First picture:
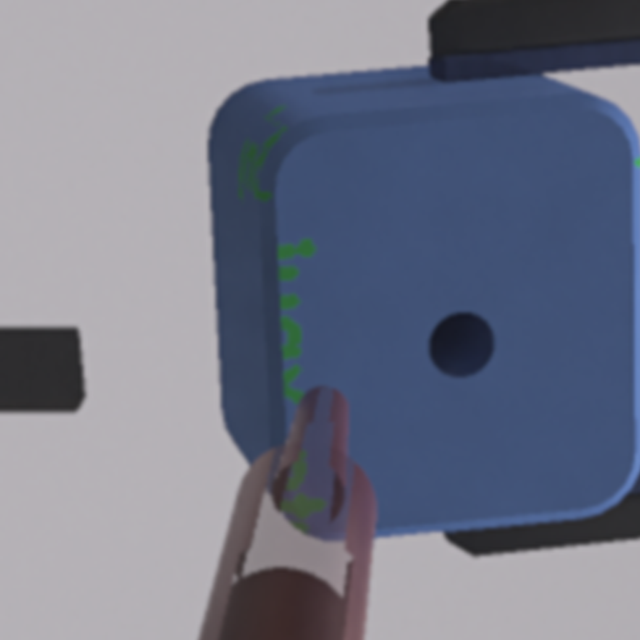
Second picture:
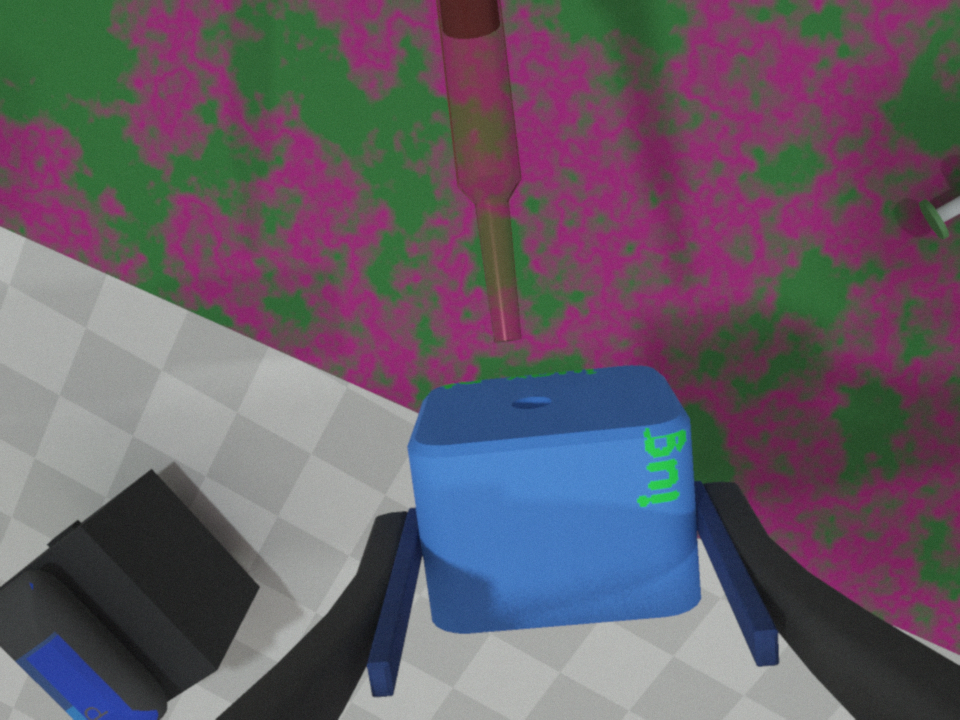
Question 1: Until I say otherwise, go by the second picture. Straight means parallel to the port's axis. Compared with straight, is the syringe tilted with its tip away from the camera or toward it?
It's tilted with its tip toward the camera.
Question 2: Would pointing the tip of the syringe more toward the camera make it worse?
Yes
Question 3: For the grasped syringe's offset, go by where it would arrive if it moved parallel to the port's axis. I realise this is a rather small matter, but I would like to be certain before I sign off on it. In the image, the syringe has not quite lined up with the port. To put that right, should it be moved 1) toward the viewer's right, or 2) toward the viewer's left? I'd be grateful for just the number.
1
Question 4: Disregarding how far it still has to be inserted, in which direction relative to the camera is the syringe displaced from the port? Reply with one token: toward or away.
away
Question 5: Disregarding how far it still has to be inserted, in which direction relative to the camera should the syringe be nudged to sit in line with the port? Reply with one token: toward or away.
toward
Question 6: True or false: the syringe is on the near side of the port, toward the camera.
False
